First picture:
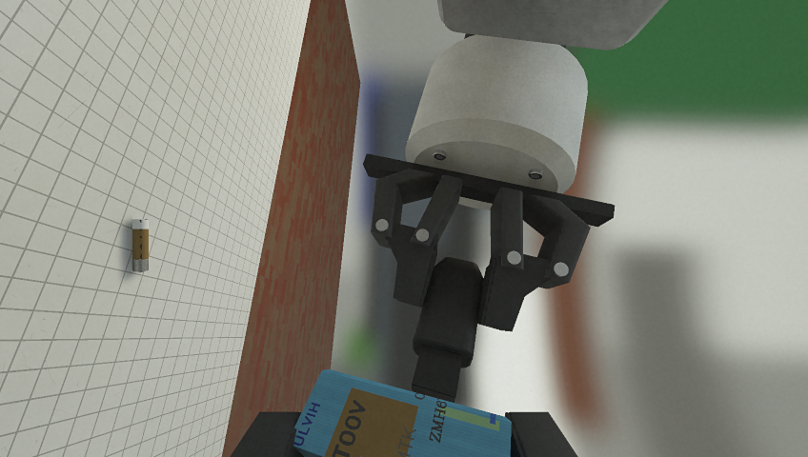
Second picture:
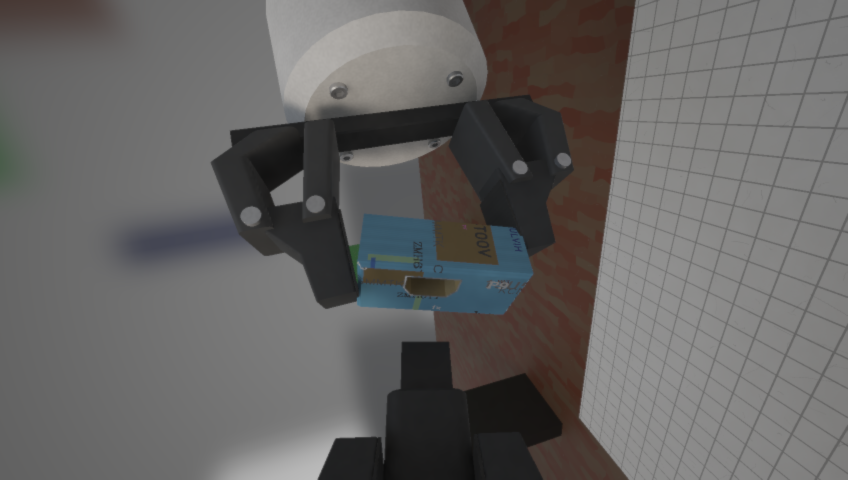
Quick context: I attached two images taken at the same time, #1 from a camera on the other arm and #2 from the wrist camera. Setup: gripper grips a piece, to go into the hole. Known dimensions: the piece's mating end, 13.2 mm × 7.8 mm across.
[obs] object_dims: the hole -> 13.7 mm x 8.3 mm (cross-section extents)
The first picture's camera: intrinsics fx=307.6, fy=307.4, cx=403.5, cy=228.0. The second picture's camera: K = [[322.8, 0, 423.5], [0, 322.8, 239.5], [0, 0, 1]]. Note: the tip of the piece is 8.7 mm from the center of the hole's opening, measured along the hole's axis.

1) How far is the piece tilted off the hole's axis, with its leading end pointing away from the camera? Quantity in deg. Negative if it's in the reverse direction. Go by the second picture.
1

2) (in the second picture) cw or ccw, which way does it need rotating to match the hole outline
cw

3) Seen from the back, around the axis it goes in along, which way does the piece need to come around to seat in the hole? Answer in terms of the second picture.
Clockwise

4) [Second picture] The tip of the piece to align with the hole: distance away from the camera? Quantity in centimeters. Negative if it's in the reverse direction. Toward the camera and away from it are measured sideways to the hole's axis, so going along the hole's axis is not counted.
-1.77

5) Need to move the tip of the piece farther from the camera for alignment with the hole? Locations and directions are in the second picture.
No

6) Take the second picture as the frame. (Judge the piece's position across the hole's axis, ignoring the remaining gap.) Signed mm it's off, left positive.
2.3 mm

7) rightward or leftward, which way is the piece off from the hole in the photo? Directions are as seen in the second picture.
leftward
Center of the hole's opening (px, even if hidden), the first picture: (424, 405)
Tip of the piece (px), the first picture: (432, 395)
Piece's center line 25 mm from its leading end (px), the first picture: (447, 322)
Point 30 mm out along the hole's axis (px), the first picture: (447, 302)
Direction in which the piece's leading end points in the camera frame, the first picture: [-0.28, 0.67, -0.69]
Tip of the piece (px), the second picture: (424, 346)
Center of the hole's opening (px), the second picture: (431, 287)
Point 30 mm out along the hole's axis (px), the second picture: (437, 415)
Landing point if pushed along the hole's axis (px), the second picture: (423, 318)
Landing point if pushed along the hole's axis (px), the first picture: (425, 427)

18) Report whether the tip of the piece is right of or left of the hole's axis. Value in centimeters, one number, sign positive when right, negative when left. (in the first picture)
0.15

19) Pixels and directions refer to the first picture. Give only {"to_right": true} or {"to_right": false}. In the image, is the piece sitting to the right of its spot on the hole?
{"to_right": true}
